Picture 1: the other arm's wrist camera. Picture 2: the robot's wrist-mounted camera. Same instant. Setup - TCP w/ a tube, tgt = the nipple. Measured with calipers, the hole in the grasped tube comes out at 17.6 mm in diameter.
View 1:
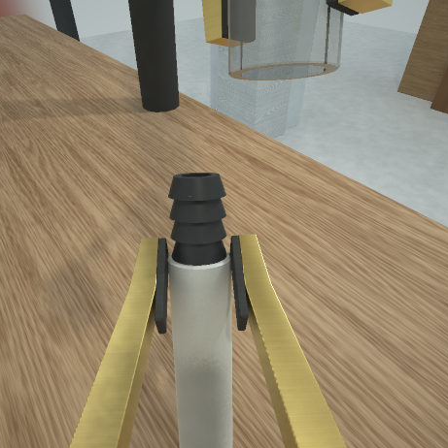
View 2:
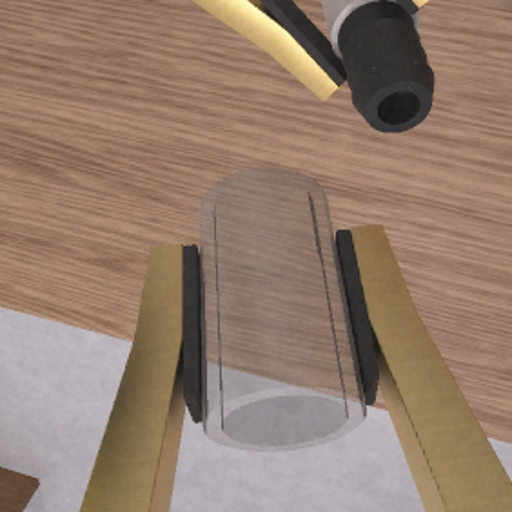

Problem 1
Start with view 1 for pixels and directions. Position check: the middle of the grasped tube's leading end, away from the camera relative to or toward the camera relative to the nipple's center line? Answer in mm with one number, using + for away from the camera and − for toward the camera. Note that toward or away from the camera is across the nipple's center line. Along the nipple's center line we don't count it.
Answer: -20

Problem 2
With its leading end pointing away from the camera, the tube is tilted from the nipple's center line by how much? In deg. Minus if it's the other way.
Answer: 0

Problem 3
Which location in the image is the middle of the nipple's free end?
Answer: [196, 175]

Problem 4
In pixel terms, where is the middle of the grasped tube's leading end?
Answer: [282, 73]

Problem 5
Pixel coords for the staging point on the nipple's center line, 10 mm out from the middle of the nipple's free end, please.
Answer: [195, 139]

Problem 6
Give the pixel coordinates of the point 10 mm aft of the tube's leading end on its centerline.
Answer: [283, 19]

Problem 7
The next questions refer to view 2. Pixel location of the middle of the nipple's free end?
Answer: [398, 108]

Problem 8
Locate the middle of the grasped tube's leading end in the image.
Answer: [263, 211]

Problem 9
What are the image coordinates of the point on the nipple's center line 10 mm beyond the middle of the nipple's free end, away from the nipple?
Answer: [409, 143]

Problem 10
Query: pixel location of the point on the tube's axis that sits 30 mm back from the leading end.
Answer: [279, 366]

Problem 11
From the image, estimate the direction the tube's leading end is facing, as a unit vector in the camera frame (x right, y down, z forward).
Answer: [-0.09, -0.78, 0.62]

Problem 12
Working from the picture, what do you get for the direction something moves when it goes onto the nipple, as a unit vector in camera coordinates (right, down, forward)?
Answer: [-0.09, -0.78, 0.62]

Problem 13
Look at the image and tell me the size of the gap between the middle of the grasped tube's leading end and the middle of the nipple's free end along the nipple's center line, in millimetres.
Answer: 24 mm

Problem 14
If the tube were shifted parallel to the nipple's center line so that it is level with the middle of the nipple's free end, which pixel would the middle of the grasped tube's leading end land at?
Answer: [254, 121]

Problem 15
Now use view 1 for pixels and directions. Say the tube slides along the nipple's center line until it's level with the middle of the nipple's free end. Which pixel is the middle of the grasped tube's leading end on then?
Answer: [278, 183]

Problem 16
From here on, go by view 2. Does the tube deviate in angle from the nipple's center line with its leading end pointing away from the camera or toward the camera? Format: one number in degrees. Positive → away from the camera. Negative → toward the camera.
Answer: 0
